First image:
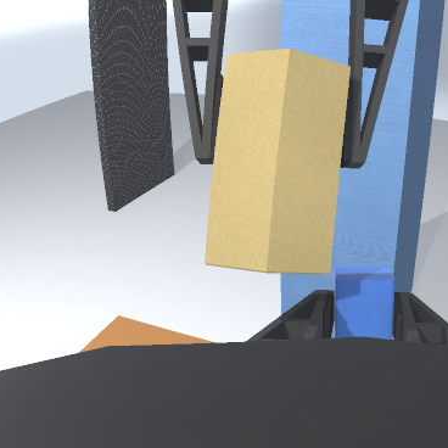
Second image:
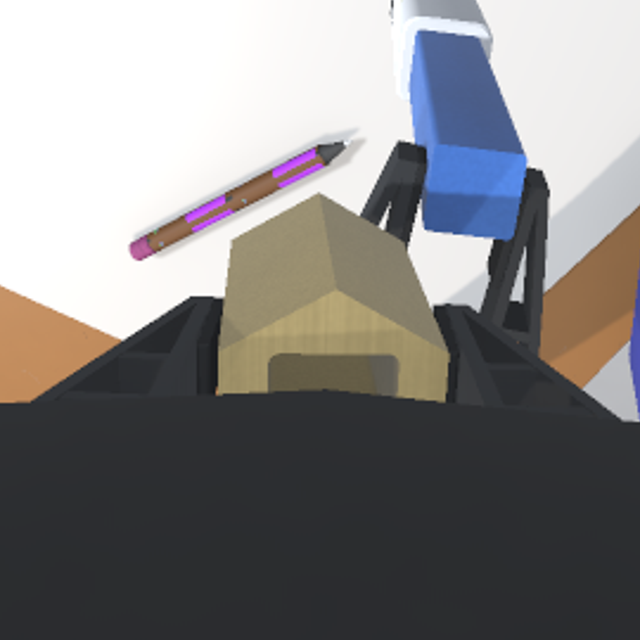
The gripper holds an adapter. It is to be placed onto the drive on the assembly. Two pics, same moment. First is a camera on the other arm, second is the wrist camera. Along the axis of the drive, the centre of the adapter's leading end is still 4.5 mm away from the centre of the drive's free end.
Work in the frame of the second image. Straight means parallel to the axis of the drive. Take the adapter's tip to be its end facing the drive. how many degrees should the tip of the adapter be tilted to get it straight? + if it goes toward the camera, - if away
+7.3°
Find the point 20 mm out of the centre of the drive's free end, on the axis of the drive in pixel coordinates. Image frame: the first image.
(366, 183)
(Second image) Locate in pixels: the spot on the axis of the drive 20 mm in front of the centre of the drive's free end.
(488, 255)
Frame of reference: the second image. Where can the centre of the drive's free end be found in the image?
(474, 193)
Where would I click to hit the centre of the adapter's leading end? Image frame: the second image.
(316, 286)
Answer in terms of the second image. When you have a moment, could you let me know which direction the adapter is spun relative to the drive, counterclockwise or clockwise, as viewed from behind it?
Counterclockwise
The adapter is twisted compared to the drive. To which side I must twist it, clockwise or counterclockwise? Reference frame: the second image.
Clockwise
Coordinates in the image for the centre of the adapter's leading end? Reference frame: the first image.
(267, 266)
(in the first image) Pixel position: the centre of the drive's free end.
(363, 273)
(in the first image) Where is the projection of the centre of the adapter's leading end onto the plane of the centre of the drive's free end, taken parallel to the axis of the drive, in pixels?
(268, 289)
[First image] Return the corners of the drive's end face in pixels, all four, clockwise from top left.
(334, 266), (388, 267), (395, 280), (335, 280)
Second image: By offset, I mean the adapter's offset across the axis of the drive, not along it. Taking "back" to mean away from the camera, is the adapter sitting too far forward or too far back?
too far back
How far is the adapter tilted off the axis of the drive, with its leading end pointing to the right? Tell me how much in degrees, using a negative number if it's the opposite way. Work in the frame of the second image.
-5.9
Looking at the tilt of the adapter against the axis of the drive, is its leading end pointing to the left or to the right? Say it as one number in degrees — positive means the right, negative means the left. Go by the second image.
-5.9
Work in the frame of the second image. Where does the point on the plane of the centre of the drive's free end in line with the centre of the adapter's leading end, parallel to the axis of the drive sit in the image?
(318, 272)
